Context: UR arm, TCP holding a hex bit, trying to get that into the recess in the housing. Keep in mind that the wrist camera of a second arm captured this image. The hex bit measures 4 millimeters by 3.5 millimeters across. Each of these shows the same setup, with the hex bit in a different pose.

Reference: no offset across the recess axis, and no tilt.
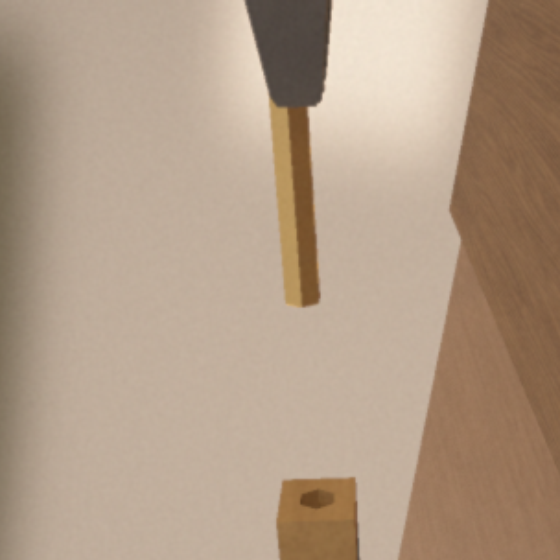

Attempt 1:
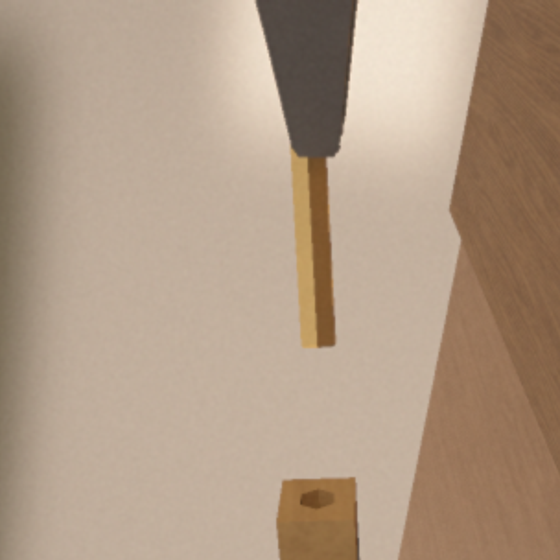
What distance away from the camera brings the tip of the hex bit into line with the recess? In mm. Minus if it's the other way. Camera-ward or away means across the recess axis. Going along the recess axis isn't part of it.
1.6

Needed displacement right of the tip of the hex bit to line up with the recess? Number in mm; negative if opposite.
-1.3

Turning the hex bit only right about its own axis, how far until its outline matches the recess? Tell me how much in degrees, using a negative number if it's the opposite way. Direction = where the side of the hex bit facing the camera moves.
1

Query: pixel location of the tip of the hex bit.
[318, 347]

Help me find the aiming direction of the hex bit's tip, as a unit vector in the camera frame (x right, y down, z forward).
[0.04, 0.99, 0.15]

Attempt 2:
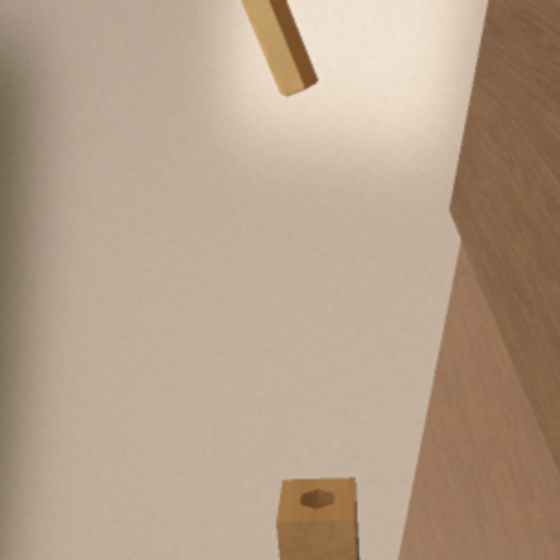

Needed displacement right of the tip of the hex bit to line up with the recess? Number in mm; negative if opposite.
-1.2

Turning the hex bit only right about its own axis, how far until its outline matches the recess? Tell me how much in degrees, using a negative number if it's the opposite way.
-18

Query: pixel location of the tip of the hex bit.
[300, 89]

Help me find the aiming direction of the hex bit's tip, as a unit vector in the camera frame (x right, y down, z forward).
[0.36, 0.82, 0.44]

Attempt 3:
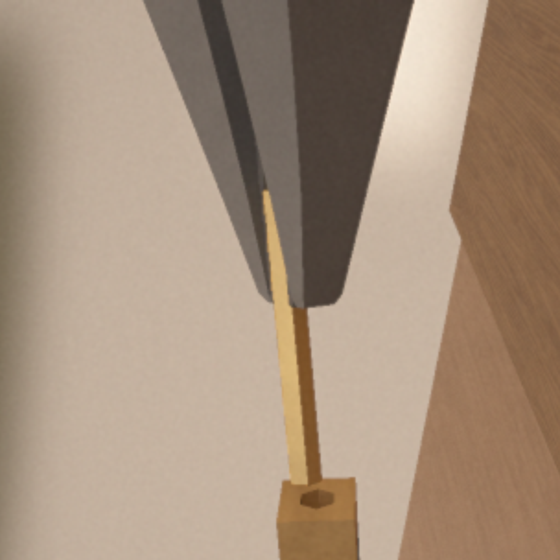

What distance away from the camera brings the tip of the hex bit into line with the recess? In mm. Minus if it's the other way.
-0.1

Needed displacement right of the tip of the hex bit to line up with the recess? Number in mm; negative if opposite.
1.1

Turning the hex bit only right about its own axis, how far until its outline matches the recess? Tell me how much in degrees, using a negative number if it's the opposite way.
-10

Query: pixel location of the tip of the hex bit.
[306, 481]

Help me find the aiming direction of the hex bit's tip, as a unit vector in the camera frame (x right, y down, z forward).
[0.07, 0.97, 0.25]

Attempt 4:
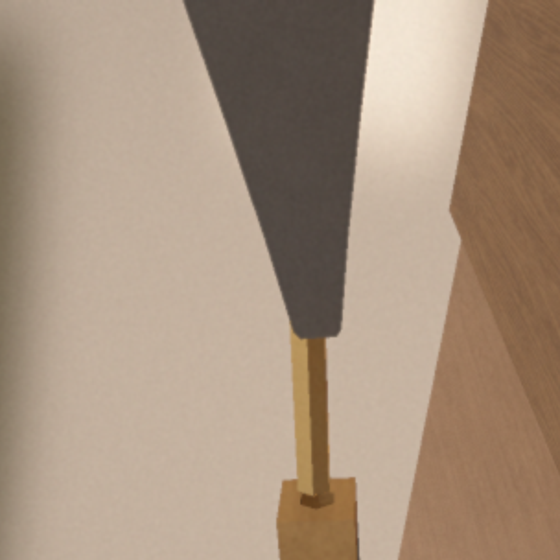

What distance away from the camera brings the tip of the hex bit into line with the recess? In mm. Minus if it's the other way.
2.7

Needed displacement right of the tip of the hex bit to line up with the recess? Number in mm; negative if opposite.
0.3

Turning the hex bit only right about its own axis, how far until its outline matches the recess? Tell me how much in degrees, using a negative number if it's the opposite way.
1

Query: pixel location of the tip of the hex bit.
[314, 487]

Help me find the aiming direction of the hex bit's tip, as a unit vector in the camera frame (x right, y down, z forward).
[-0.01, 0.87, 0.50]

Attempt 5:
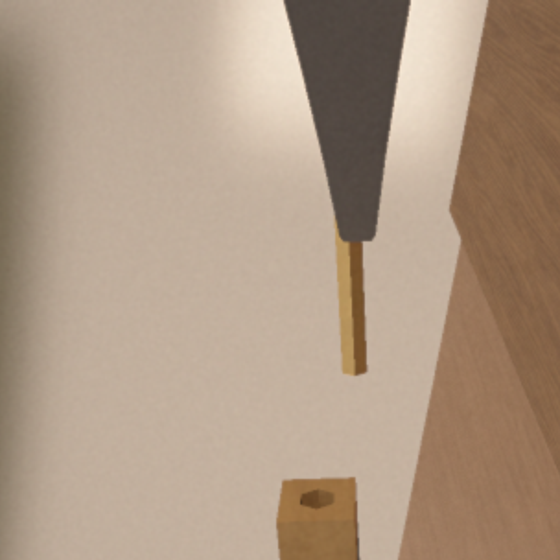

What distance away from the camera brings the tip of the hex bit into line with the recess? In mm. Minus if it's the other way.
-29.5

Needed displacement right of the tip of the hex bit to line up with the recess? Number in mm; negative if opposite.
-5.7

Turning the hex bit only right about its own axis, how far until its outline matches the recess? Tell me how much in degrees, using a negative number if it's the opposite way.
-1

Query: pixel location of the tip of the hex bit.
[354, 371]

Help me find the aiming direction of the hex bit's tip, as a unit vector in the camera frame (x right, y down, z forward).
[0.02, 0.87, 0.49]

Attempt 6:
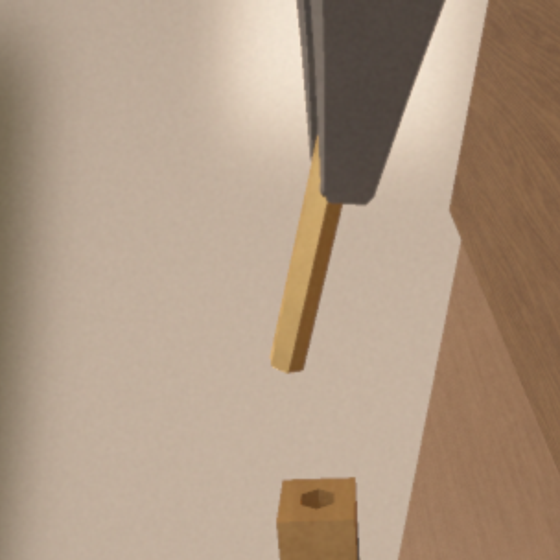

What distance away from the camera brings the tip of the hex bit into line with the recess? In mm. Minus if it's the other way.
0.3

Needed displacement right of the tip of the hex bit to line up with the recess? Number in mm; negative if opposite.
2.3

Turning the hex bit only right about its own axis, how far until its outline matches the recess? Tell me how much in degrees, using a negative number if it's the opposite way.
-9

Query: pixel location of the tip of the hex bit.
[286, 365]

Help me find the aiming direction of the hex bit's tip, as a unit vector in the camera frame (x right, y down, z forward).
[-0.25, 0.81, 0.52]

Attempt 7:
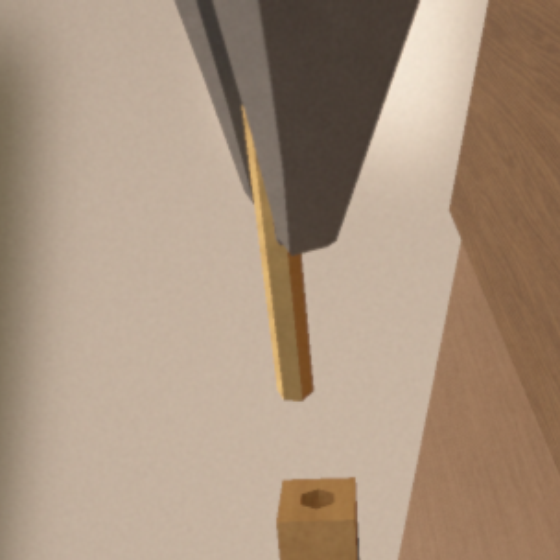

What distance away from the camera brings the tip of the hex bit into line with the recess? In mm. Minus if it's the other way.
0.2

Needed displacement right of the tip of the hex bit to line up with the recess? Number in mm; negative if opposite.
1.5

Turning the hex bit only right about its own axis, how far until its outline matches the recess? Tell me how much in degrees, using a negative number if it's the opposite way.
-24

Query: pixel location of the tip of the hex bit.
[295, 392]

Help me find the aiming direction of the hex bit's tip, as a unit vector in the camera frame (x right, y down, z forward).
[0.02, 0.73, 0.68]
